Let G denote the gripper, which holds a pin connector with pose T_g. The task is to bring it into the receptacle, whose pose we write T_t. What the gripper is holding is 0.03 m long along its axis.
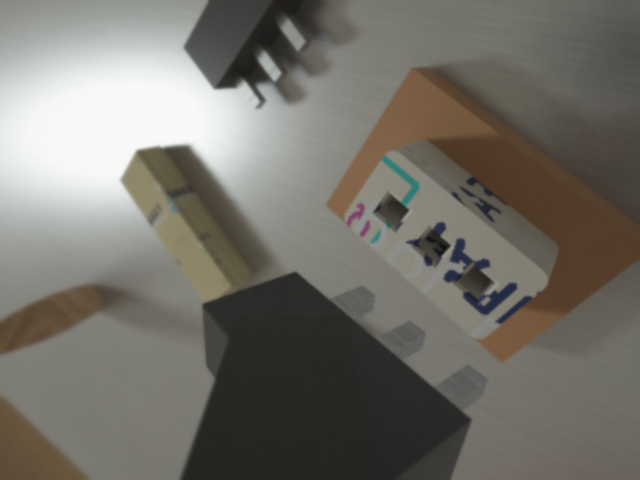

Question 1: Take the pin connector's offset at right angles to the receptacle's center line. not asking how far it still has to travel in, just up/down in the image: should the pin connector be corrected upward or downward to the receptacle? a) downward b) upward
b
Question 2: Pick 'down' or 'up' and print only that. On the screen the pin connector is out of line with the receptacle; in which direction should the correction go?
up
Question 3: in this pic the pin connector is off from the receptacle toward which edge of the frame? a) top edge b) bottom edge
b
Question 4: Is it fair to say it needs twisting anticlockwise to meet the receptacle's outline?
No
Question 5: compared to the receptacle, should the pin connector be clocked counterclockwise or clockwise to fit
clockwise
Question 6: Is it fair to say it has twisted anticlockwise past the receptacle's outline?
Yes
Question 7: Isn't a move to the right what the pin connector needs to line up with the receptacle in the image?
No
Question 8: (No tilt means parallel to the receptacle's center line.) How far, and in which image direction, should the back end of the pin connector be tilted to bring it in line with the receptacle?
20° to the right
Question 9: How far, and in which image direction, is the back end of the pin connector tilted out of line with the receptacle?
20° to the left
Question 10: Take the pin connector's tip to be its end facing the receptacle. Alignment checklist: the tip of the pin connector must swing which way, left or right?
left
